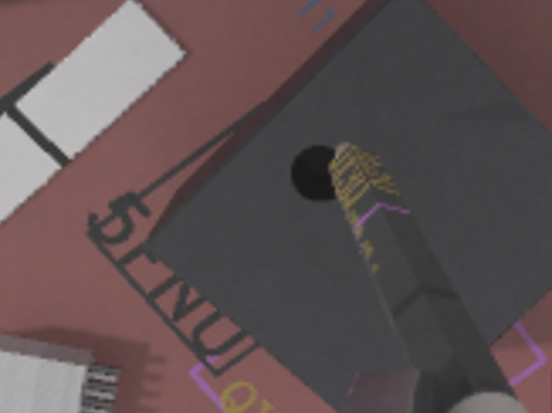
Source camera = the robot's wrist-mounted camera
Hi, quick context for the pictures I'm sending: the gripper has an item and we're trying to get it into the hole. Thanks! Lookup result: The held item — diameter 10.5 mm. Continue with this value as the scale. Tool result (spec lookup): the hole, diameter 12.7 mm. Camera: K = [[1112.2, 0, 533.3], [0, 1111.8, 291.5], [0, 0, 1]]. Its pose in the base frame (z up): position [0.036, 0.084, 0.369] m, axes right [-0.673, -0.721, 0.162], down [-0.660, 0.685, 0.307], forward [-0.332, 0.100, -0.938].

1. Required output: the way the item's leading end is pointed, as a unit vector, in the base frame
[0.14, 0.03, -0.99]

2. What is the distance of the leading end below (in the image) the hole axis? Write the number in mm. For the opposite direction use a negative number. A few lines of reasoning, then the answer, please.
Leading end at (341, 143), hole at (320, 174)
Gap along the axis ≈ 15.1 mm
Pushed straight in, it lands at (341, 131)
Its miss has a component of 42.2 px toward the top of the picture
Scale that way ≈ 4.56 px/mm
Offset = 42.2 / 4.56 = 9.3 mm
Answer: -9.3

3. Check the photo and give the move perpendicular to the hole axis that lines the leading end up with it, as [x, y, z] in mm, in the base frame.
[-3.3, 10.1, 0.0]

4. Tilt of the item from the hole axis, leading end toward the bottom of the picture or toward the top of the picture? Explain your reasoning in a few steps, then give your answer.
Leading end at (341, 143)
50 mm back along its center line: (380, 222)
If it were straight, that would be at (341, 200)
The difference has a component of 24.5 px toward the bottom of the picture
At about 5.98 px/mm, that's 24.5 / 5.98 = 4.1 mm
Its back end leans asin(4.1 / 50) = 5° that way, so its leading end points toward the top of the picture
Answer: up

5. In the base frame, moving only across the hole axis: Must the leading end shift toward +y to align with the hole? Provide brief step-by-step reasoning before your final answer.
Move to the right ≈ -5.1 mm, along [-0.68, -0.73, 0.00]
Move toward the bottom of the picture ≈ 9.3 mm, along [-0.73, 0.68, 0.00]
y: -5.1 × -0.73 + 9.3 × 0.68 = 10.0 mm
Answer: yes

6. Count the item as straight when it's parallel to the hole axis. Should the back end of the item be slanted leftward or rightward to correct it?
It should be slanted leftward.
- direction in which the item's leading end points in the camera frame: [-0.28, -0.38, 0.88]
